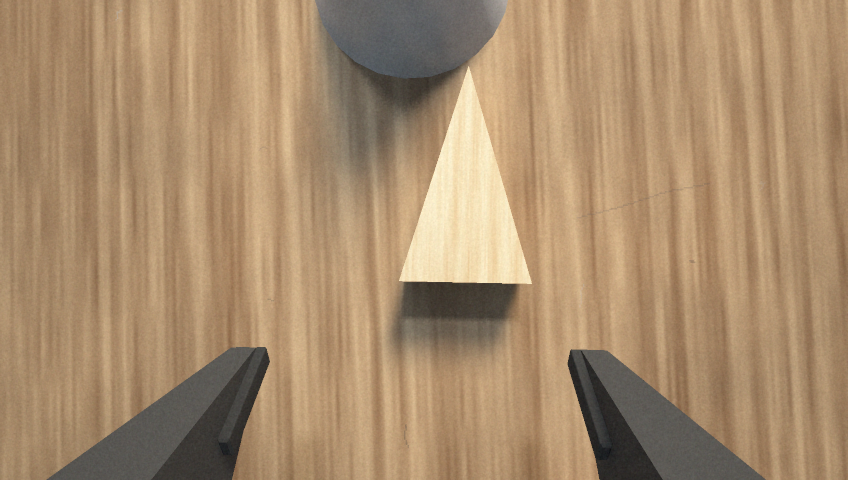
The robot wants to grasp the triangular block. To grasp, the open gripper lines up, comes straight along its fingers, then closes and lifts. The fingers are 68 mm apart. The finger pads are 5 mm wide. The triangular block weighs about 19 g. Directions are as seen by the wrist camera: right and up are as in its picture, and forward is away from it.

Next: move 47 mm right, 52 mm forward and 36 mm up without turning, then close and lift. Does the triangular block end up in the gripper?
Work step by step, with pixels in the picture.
Open fingertips: [459, 210] and [665, 210]
Their height above the table: 11 mm
Way in: a finger hits the triangular block at [455, 237].
Answer: No
